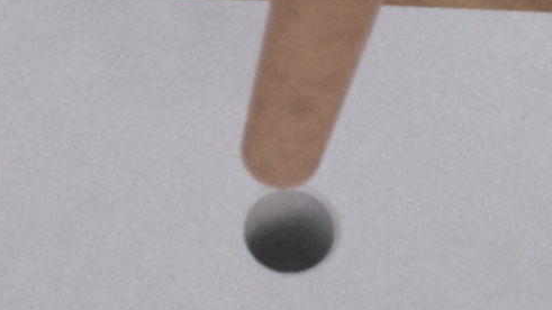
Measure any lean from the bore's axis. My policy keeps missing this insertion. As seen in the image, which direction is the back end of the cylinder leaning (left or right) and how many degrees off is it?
Right, 6 degrees
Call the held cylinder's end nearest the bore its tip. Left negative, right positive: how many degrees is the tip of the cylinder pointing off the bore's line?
-6°
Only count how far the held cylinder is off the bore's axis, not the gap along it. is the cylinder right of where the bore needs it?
no
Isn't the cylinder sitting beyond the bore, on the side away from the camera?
No
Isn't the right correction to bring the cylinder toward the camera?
No
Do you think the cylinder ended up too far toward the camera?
Yes
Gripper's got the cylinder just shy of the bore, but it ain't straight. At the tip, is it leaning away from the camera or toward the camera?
Away
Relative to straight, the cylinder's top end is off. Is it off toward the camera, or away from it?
toward
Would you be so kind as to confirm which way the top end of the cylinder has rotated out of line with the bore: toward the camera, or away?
Toward
